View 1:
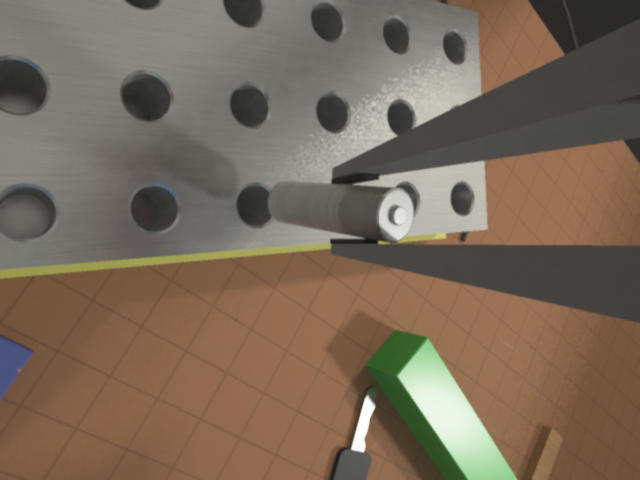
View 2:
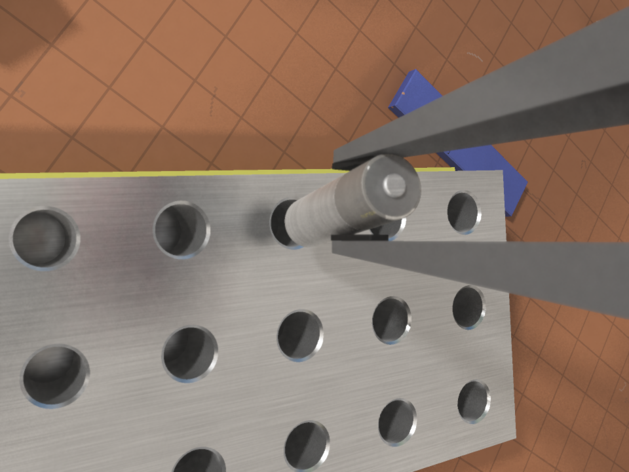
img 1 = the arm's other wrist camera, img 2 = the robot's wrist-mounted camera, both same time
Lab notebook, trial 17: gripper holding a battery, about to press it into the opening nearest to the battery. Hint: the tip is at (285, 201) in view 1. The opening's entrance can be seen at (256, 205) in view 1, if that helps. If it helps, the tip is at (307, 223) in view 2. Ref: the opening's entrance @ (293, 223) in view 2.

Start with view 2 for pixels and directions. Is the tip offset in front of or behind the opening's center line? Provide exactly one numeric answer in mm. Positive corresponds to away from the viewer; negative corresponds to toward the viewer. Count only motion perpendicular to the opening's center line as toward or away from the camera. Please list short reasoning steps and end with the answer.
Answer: View 2: tip at (307, 223), opening at (293, 223)
View 1: tip at (285, 201), opening at (256, 205)
Let g be the gap along the axis, d the offset away from view 2's camera, and s the offset downward in view 2
s ≈ 0.2 mm
In view 2 it looks 4.1 mm out along the axis: 0.45 g + 0.89 d = 4.1
In view 1 it looks 9.5 mm out along the axis: 0.43 g - 0.9 d + 0.1 s = 9.5
Solving: g = 15.4 mm, d = -3.2 mm
=> -3.2

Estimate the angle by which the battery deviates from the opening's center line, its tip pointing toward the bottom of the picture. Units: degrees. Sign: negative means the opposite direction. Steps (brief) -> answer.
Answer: Tip at (307, 223)
50 mm back along its center line: (392, 186)
If it were straight, that would be at (417, 217)
The difference has a component of 32.6 px toward the top of the picture
At about 4.72 px/mm, that's 32.6 / 4.72 = 6.9 mm
Its rear end leans asin(6.9 / 50) = 8° that way, so its tip points toward the bottom of the picture
=> 8

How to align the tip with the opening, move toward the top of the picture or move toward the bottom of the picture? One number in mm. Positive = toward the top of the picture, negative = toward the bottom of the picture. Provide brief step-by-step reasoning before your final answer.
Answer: Tip at (307, 223), opening at (293, 223)
Gap along the axis ≈ 15.5 mm
Pushed straight in, it lands at (284, 224)
Its miss has a component of 0.6 px toward the bottom of the picture
Scale that way ≈ 3.21 px/mm
Offset = 0.6 / 3.21 = 0.2 mm
=> 0.2

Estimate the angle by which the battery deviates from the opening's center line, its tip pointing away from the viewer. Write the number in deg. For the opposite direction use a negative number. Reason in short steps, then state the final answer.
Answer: Tip at (307, 223)
50 mm back along its center line: (392, 186)
If it were straight, that would be at (417, 217)
The difference has a component of 20.8 px toward the viewer
At about 3.79 px/mm, that's 20.8 / 3.79 = 5.5 mm
Its rear end leans asin(5.5 / 50) = 6° that way, so its tip points away from the viewer
=> 6
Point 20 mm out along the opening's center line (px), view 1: (283, 201)
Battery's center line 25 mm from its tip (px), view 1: (333, 207)
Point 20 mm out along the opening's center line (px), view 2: (325, 221)
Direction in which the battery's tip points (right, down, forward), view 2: [-0.37, 0.13, 0.92]
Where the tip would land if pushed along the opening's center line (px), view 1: (264, 204)
